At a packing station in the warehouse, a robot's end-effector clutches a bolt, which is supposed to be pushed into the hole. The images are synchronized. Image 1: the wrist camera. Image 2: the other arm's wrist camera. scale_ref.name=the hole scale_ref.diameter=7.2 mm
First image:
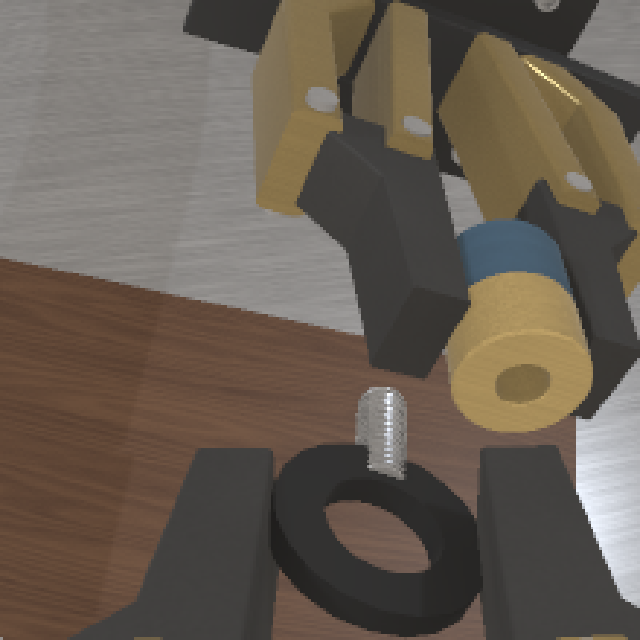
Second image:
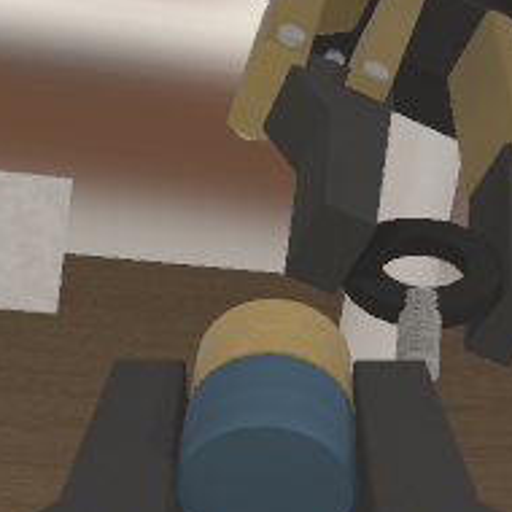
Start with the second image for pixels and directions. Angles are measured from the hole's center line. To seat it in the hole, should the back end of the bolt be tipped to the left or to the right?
left
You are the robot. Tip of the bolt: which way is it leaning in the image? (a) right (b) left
b
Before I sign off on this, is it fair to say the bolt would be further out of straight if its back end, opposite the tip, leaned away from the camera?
No
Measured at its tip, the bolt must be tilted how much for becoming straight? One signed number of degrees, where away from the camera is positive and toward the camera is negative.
-7°
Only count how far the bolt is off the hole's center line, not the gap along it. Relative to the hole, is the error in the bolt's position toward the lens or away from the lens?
Away from the lens
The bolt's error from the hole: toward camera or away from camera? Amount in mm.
Away from camera, 6.0 mm.
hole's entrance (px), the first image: (523, 385)
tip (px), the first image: (382, 405)
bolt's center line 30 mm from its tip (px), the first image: (376, 585)
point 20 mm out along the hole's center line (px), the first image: (547, 507)
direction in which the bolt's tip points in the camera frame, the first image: [0.04, -0.54, 0.84]
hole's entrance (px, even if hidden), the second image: (274, 364)
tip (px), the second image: (416, 372)
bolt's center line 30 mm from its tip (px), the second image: (424, 244)
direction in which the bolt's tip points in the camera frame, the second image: [-0.16, 0.54, -0.82]
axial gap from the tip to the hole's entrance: 5.6 mm
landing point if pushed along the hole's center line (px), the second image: (420, 397)
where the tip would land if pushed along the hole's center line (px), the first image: (380, 373)
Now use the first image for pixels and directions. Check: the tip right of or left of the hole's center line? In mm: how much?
left, 17.7 mm
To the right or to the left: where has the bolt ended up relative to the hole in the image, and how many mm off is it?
To the left, 17.7 mm
